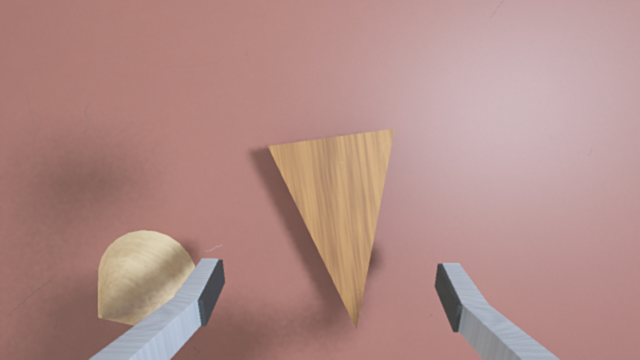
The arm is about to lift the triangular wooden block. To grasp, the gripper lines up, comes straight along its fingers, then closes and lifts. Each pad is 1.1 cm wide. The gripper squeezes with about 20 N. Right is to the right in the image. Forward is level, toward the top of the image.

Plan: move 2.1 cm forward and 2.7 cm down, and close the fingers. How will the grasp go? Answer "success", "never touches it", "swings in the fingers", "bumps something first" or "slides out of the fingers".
success

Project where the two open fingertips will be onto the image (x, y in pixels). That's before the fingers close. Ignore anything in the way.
[239, 204] and [419, 207]

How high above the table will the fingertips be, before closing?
1.8 cm
